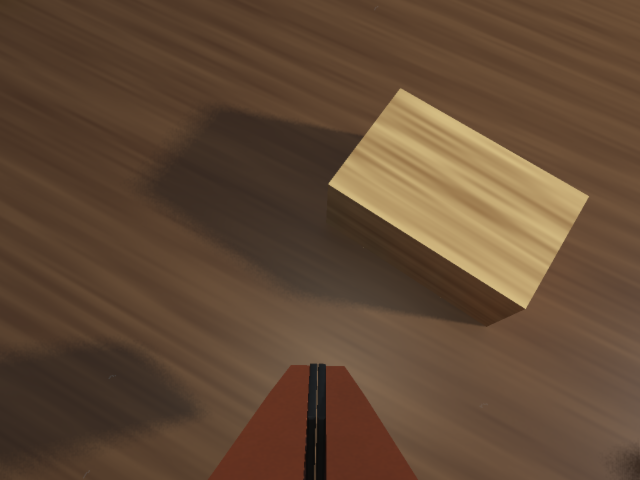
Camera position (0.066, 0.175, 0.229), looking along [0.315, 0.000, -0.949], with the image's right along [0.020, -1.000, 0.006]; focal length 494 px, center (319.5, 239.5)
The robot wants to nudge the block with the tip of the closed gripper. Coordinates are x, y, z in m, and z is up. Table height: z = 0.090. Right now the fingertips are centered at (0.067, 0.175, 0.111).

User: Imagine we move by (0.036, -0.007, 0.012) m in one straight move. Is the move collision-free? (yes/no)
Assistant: yes
